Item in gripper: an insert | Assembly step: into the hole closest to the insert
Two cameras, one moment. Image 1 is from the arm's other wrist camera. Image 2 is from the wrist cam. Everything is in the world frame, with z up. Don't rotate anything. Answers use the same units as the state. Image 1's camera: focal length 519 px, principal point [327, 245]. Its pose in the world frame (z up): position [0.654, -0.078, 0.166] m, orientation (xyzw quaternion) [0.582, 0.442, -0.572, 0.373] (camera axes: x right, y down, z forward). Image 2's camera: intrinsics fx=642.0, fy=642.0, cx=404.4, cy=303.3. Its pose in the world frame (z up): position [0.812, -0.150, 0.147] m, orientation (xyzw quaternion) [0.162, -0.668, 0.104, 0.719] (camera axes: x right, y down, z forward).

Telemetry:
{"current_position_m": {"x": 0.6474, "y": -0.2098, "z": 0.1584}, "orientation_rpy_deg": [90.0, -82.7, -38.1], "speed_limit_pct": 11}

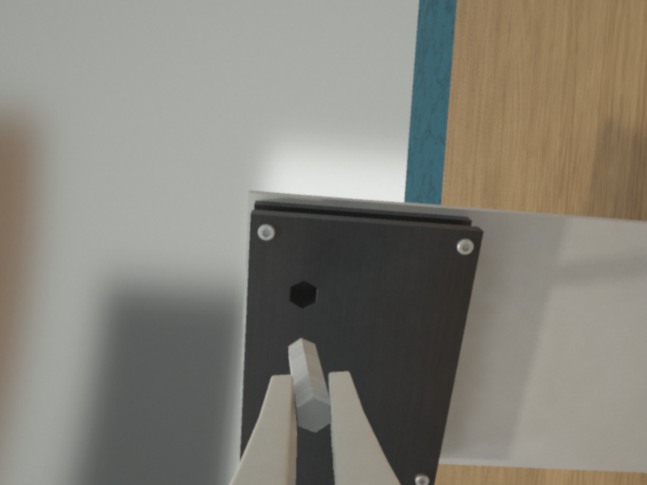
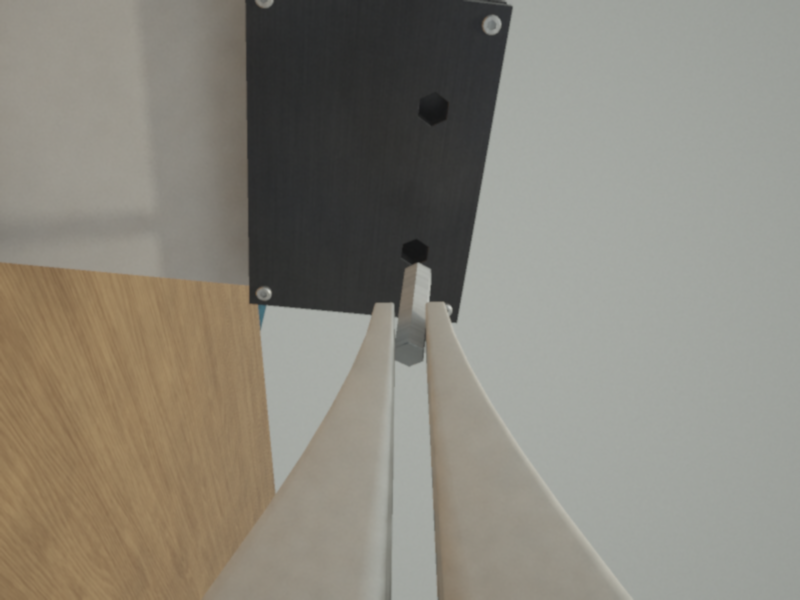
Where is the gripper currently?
{"x": 0.6474, "y": -0.2098, "z": 0.1584}

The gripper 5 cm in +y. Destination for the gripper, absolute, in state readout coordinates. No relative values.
{"x": 0.6474, "y": -0.1598, "z": 0.1584}

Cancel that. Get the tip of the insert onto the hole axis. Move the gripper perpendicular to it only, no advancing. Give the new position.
{"x": 0.6428, "y": -0.2062, "z": 0.1584}

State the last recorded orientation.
[90.0, -82.7, -38.1]
